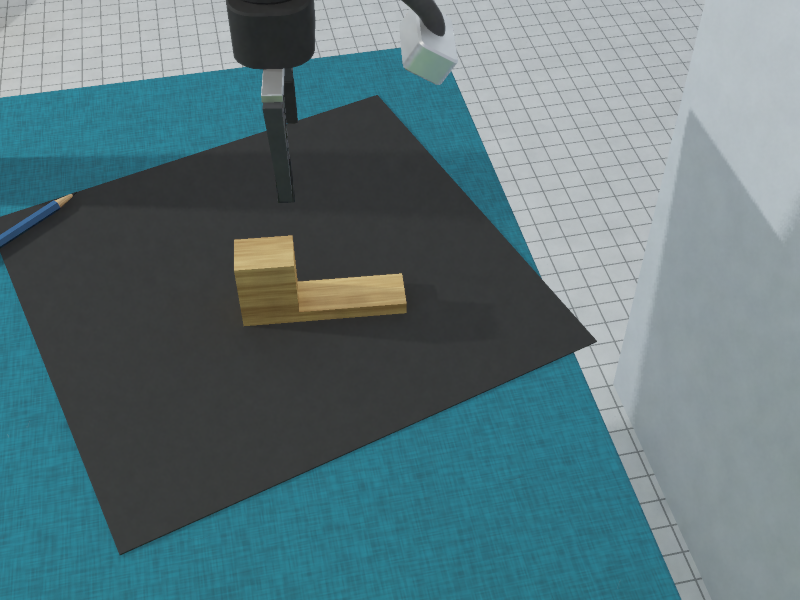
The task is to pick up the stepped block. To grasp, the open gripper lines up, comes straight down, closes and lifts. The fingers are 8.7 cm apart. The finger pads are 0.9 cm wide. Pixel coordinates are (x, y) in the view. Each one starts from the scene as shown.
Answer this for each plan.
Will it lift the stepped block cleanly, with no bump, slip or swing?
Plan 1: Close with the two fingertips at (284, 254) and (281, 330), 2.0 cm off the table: Yes.
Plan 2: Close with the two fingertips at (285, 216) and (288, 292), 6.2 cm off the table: Yes.
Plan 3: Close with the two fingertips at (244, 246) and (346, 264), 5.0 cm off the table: No.
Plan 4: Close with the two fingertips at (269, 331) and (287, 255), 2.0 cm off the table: Yes.
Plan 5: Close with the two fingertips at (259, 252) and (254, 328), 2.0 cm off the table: Yes.
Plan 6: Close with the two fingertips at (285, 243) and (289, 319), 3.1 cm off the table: Yes.
